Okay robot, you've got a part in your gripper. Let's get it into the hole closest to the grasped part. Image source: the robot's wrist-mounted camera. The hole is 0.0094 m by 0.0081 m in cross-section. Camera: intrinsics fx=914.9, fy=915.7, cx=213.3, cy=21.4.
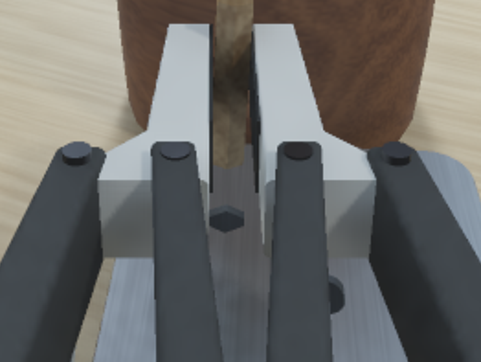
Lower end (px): [226, 158]
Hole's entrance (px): [225, 218]
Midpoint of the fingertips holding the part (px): [230, 55]
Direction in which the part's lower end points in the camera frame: [-0.04, 0.90, 0.43]
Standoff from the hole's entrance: 15.7 mm
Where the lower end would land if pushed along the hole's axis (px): [226, 216]
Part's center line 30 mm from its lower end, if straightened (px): [227, 34]

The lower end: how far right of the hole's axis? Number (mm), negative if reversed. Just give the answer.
0.1

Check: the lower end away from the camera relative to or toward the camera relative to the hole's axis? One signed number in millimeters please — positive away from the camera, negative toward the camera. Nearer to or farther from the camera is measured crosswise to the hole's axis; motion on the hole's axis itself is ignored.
0.7

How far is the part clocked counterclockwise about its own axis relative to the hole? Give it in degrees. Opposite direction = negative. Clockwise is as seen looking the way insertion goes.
3

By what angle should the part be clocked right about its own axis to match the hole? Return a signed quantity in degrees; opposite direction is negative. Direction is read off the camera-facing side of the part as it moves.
-3

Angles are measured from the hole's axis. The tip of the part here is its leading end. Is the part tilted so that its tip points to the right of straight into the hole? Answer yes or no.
no

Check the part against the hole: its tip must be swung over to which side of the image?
Right
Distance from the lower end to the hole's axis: 0.7 mm
